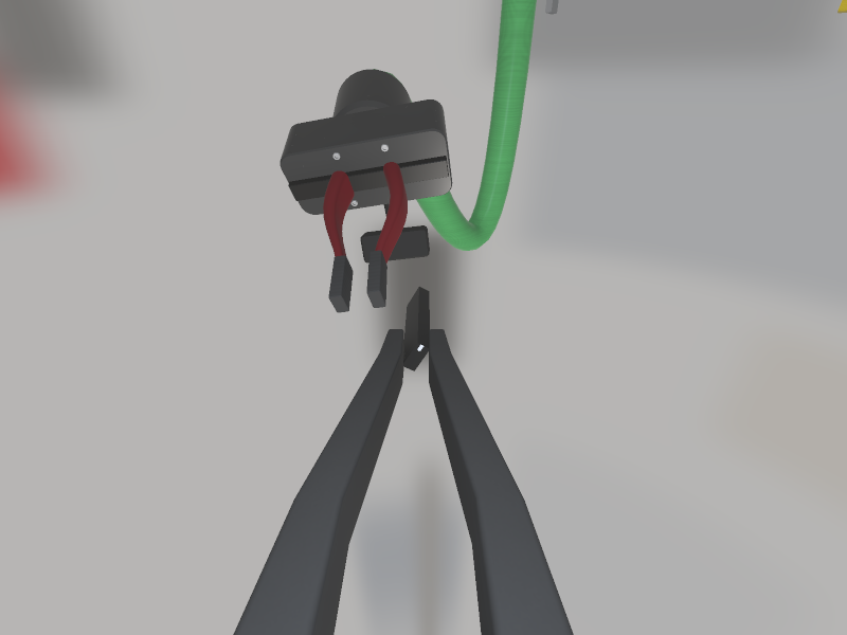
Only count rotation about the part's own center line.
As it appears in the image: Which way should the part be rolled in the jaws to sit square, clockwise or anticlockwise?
anticlockwise

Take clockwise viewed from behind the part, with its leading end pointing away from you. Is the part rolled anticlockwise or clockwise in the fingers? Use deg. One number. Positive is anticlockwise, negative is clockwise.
-30

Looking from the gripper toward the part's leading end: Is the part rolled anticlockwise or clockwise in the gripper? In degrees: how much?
clockwise, 30 deg
